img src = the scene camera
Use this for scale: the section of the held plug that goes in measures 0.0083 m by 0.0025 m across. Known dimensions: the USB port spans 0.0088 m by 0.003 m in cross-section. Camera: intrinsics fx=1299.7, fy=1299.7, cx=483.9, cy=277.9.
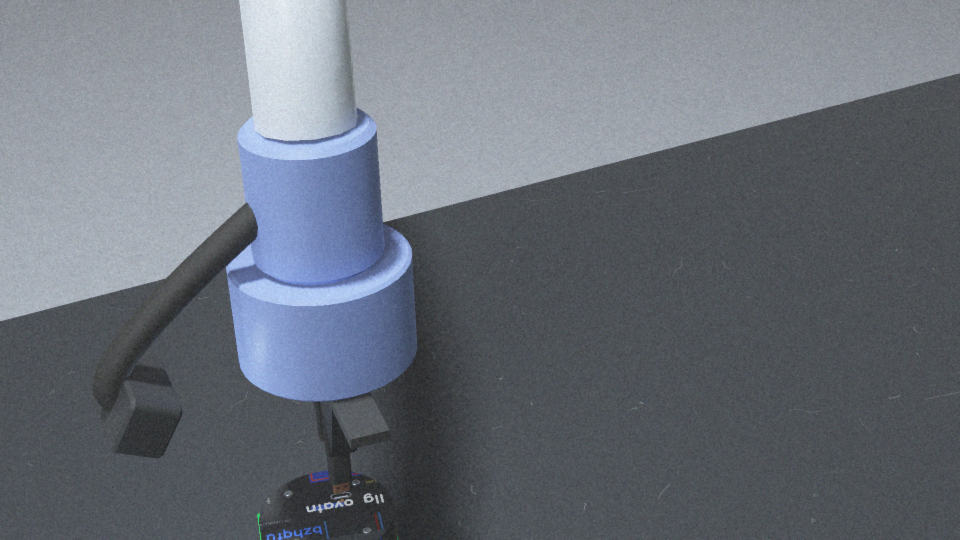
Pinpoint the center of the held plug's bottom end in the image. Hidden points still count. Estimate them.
(341, 491)
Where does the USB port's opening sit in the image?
(341, 495)
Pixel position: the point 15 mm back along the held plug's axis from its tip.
(339, 466)
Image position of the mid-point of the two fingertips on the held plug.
(337, 443)
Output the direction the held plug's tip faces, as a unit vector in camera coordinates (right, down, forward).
[0.02, 0.87, 0.49]
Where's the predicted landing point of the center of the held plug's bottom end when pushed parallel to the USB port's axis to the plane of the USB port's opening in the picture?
(342, 499)
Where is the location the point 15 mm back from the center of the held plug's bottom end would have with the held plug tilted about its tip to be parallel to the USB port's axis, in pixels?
(339, 466)
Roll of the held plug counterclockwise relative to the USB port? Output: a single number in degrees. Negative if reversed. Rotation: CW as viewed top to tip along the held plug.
7.7
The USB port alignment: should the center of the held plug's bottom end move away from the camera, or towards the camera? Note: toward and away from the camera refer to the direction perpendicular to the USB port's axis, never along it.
Away
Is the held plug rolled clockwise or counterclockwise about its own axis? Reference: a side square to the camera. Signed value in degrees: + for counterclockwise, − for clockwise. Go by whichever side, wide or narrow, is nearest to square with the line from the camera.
11.8
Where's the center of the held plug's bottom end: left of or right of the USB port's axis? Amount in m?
0.0006 m right
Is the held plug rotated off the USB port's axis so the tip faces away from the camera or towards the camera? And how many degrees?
0.4° towards
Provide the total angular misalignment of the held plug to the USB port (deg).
0.4
